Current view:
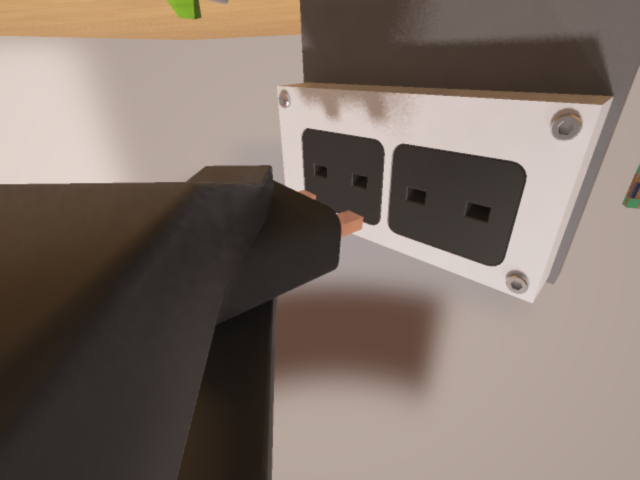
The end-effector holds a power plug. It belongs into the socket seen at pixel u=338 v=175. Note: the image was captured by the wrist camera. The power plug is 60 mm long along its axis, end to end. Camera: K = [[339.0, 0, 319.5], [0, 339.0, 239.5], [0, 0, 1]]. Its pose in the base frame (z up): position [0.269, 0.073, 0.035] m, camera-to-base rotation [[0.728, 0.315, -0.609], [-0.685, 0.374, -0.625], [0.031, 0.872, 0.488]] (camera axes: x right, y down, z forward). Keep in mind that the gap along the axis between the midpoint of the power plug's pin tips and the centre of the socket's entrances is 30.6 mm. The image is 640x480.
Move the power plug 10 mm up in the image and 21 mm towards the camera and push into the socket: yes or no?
No. That move goes the wrong way. Tilt the power plug's tail end 6.0 deg down in the image and 3.3 deg towards the camera, pivoting on its tip. Twist it 2.3 deg counterclockwise, as seen from its tail end. Shift the power plug 10 mm up in the image and 21 mm away from the camera. Then push it straight in.
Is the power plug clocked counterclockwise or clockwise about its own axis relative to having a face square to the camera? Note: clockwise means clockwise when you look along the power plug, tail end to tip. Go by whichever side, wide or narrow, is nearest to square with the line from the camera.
clockwise
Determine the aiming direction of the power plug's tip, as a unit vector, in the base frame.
[0.10, -0.99, 0.06]
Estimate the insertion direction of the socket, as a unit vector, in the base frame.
[0.00, -1.00, 0.00]
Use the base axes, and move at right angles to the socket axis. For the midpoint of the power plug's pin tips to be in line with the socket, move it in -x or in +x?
-x
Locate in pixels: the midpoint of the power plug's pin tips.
(332, 207)
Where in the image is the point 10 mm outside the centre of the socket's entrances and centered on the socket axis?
(323, 182)
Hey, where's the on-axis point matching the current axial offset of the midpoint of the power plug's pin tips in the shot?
(285, 196)
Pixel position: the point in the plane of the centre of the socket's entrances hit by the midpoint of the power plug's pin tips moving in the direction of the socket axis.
(384, 182)
